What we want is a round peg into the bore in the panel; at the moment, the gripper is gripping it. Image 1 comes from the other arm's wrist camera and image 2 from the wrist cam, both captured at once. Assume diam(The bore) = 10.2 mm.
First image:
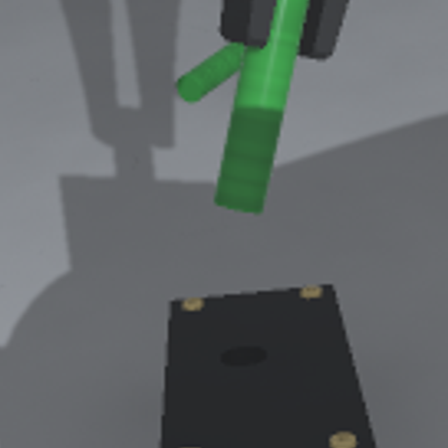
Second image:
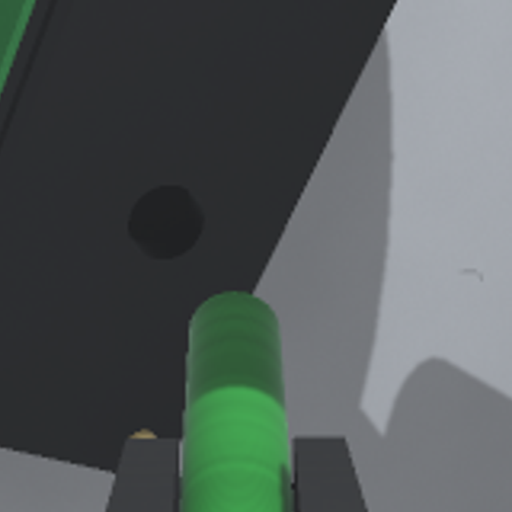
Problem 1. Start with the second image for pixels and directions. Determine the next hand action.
Swing the round peg's back end 19 degrees right, pivoting on its tip. Shift the round peg 2 mm right. Then guide it straight in.
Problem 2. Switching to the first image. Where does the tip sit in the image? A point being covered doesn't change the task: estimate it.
(238, 207)
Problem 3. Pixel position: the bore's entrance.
(243, 356)
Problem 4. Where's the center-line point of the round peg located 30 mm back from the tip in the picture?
(270, 50)
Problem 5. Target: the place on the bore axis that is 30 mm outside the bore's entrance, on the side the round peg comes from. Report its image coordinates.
(229, 215)
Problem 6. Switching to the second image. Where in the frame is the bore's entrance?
(166, 223)
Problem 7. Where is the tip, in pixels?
(234, 333)
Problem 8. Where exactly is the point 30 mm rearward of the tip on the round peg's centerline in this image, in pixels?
(236, 493)
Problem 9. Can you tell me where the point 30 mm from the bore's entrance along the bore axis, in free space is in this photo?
(246, 326)
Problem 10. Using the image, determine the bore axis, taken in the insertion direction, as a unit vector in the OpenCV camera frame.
[-0.35, -0.54, 0.77]
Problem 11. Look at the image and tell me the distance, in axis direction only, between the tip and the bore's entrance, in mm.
31 mm
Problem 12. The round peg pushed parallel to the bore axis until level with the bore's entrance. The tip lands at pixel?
(152, 223)
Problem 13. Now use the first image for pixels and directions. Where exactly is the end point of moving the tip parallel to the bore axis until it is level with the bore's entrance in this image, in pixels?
(252, 354)
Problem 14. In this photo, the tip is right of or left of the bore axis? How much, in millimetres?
Right, 2 mm
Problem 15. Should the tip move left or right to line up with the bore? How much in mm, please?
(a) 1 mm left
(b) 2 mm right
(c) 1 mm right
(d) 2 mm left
d
